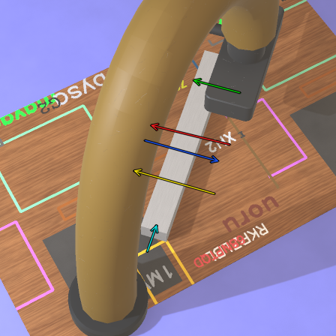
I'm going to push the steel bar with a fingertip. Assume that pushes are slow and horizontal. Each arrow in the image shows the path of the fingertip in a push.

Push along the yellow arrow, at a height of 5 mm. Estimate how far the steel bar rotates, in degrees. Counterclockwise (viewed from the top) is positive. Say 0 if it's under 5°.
-28
